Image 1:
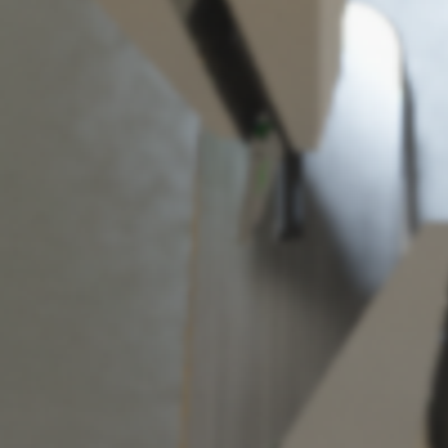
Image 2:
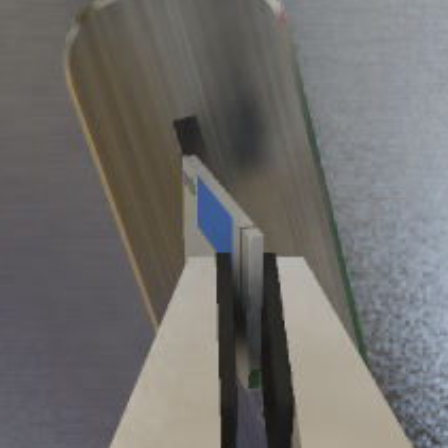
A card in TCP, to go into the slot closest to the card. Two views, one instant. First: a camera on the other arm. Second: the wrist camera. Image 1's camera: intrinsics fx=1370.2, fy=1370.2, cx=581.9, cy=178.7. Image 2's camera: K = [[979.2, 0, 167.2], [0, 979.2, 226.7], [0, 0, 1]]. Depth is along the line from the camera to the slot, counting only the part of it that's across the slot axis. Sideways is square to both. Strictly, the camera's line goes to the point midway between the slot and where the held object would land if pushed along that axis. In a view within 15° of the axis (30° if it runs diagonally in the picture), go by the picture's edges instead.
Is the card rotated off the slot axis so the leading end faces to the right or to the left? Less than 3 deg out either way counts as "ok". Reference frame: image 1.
Left
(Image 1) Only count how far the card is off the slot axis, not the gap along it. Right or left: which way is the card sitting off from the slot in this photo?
left
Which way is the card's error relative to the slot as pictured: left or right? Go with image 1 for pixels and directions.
Left
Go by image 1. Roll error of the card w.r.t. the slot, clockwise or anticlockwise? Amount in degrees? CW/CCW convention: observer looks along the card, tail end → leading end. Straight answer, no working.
15 deg clockwise
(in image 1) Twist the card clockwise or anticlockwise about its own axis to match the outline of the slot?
Anticlockwise
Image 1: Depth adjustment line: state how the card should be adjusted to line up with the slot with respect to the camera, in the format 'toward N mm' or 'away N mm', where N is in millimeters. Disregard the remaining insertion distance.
away 2.3 mm
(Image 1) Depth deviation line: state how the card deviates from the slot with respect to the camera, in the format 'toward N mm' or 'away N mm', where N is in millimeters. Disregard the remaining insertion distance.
toward 2.3 mm
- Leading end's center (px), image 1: (264, 183)
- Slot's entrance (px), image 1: (291, 170)
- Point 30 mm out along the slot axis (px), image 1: (249, 72)
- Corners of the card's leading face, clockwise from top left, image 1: (279, 123), (291, 127), (248, 247), (235, 243)
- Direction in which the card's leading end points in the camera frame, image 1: [-0.28, 0.49, 0.82]
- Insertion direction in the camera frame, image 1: [0.02, 0.48, 0.87]
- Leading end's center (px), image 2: (189, 223)
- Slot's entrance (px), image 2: (205, 189)
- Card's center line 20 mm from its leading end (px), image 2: (227, 277)
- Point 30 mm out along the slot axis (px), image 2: (205, 289)
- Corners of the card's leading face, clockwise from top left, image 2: (182, 156), (194, 154), (196, 287), (184, 289)
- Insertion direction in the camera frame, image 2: [0.03, -0.50, 0.87]
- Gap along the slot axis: 3.2 mm
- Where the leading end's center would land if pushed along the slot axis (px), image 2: (189, 214)
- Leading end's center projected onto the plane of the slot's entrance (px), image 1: (268, 193)
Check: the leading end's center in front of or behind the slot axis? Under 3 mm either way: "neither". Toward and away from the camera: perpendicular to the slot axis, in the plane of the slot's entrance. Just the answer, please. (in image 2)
Behind
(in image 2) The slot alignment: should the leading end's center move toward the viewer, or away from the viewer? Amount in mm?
4.8 mm toward
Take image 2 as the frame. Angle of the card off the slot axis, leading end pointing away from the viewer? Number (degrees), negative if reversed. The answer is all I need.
5
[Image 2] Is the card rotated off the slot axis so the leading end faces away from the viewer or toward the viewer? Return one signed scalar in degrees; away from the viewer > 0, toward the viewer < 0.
5
